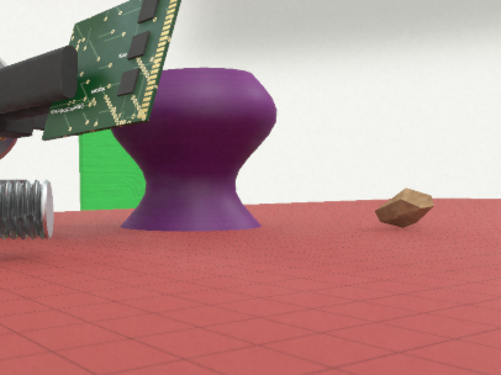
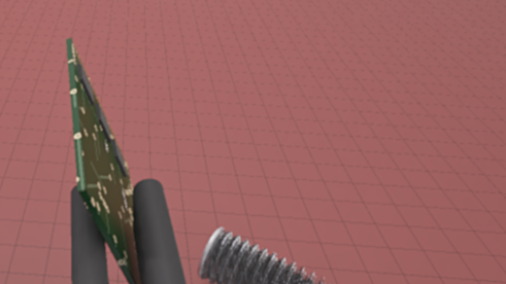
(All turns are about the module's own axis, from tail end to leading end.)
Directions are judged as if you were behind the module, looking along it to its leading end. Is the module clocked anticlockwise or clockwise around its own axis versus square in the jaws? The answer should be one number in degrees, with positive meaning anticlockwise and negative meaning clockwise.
18

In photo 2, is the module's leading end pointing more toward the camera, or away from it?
away

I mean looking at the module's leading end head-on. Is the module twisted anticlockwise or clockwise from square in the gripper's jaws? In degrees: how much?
clockwise, 18 degrees

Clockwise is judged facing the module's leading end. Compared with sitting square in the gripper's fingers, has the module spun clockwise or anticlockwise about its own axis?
clockwise
